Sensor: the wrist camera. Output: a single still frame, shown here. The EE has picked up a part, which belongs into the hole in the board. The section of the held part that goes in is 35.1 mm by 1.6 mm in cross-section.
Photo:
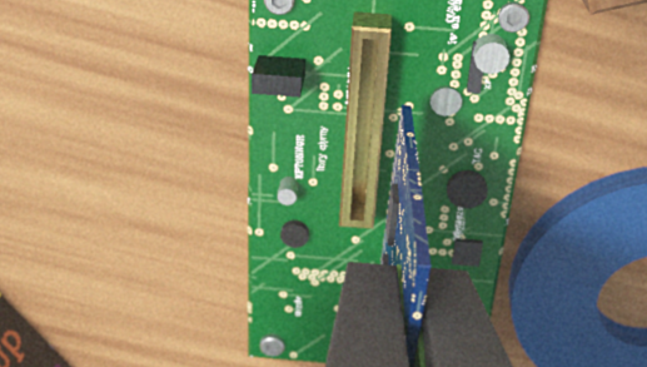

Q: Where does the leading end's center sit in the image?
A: (394, 192)
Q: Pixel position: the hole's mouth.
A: (363, 135)
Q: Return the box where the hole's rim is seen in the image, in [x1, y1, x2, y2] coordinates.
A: [349, 38, 378, 221]
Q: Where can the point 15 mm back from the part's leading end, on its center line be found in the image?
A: (398, 246)
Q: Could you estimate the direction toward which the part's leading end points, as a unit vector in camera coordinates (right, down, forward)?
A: [0.01, -0.45, 0.89]
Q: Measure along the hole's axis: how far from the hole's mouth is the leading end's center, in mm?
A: 3 mm
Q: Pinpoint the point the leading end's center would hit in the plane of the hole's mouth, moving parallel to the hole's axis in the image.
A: (394, 182)
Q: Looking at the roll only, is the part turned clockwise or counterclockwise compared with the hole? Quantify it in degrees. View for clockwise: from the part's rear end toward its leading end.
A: clockwise, 2°
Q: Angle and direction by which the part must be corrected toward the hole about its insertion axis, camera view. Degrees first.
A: 2° counterclockwise
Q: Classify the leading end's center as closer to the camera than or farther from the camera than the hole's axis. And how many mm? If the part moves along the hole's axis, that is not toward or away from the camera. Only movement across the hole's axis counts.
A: farther, 9 mm
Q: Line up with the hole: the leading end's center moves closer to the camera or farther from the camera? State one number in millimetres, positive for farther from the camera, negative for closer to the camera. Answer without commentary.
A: -9
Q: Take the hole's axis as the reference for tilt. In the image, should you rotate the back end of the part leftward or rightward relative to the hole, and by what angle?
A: Leftward, 3°
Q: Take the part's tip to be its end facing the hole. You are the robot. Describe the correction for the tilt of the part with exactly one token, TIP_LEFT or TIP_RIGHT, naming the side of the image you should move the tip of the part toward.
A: TIP_RIGHT
